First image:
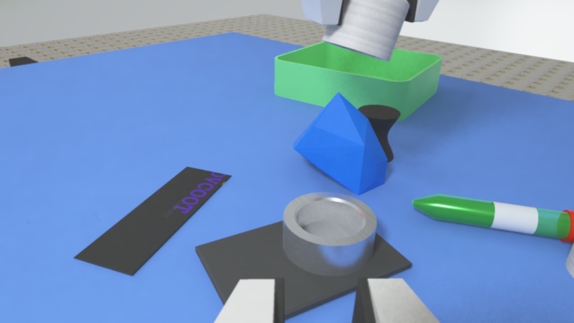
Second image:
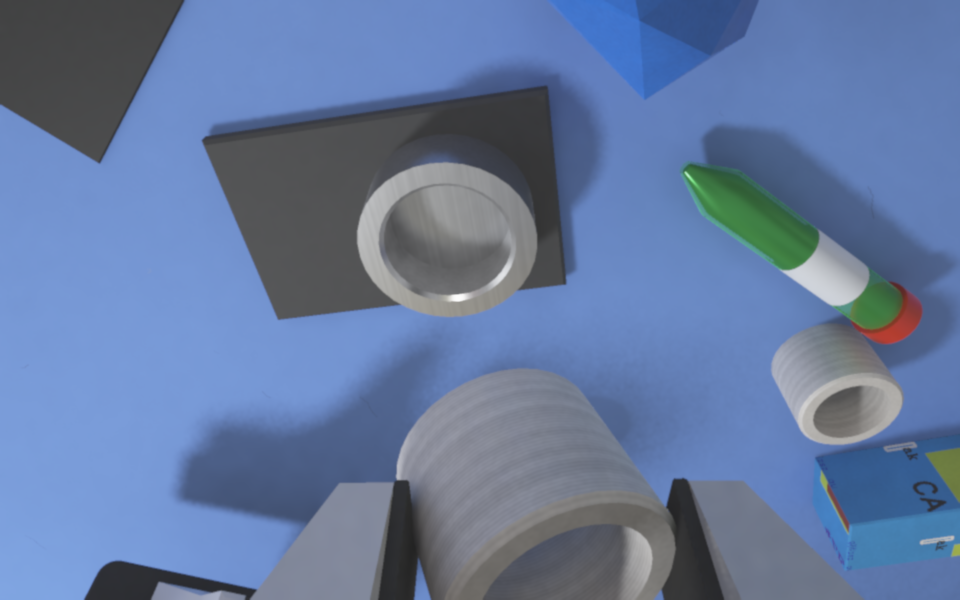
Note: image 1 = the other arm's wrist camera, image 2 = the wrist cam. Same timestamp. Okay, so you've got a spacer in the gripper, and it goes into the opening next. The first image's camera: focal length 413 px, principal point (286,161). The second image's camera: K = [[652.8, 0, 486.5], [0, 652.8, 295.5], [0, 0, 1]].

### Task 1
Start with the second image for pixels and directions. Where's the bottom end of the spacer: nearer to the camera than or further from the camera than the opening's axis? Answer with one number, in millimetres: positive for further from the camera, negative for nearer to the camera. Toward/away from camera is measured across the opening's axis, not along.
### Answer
-11.1
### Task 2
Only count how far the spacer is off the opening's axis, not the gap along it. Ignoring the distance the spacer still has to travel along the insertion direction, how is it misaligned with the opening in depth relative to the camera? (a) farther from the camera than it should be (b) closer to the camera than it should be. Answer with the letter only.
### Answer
b
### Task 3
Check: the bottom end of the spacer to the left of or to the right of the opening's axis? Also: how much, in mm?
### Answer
10.7 mm right
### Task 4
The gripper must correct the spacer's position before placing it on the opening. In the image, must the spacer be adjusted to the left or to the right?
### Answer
To the left
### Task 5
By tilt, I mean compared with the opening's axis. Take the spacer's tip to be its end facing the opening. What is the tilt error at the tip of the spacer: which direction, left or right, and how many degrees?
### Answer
Left, 18°
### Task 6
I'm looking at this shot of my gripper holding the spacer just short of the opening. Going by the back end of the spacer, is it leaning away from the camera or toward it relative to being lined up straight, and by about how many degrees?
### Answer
Toward the camera, 6°
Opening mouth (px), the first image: (329,216)
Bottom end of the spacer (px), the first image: (355,50)
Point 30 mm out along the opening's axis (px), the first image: (334,159)
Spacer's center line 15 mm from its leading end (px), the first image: (367,14)
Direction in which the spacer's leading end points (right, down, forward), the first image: [-0.29, 0.92, 0.26]
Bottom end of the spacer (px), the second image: (498,454)
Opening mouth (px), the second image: (447,245)
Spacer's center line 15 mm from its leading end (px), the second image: (539,536)
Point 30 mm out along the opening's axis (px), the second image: (440,321)
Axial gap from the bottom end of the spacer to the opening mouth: 74.5 mm
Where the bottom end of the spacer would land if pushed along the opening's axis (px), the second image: (493,207)
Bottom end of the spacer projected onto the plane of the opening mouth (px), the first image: (341,200)
